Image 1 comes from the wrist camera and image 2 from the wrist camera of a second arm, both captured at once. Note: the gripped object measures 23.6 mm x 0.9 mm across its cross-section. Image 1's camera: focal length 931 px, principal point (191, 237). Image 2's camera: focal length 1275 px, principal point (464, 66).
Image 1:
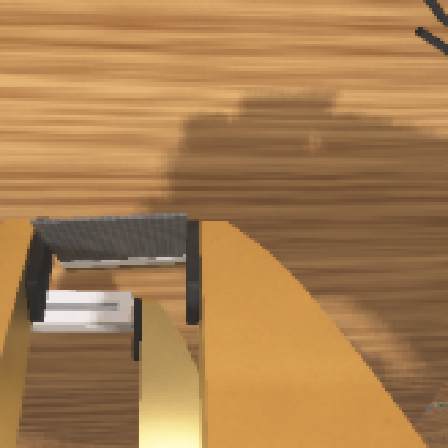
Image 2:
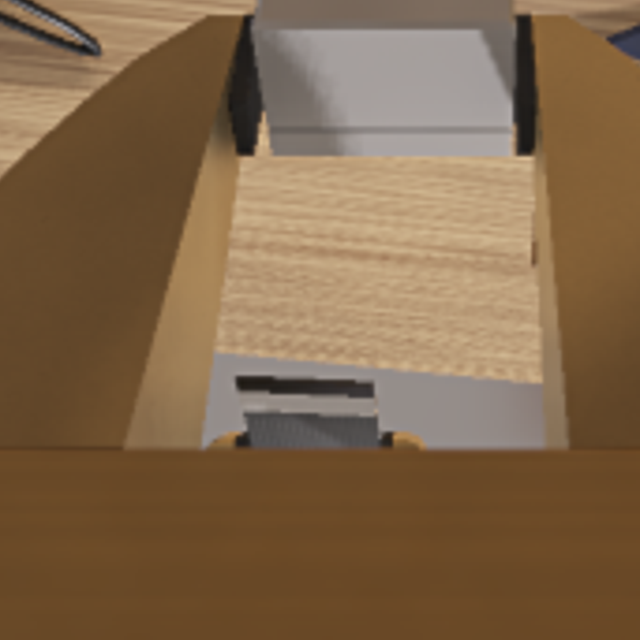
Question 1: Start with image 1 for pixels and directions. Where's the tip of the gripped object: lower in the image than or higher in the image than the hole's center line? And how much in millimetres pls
higher, 0.3 mm
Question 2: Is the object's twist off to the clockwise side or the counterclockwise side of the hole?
counterclockwise
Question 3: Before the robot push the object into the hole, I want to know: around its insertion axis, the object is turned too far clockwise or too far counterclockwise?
Too far counterclockwise
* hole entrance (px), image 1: (72, 306)
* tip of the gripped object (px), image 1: (126, 266)
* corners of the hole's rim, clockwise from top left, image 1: (25, 302), (119, 303), (118, 310), (25, 309)
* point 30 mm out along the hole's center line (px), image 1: (58, 290)
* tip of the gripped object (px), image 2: (303, 380)
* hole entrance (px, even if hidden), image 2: (392, 133)
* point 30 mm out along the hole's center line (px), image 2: (400, 267)
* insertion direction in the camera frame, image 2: [0.00, -0.71, -0.70]
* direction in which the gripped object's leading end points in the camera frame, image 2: [-0.01, -0.71, -0.70]
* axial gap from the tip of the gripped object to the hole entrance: 62.6 mm
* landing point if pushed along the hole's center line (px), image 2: (262, 130)
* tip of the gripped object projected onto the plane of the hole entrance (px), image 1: (138, 305)
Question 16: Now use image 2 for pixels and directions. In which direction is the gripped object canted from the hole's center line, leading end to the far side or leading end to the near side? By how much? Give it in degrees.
far side, 0.1°
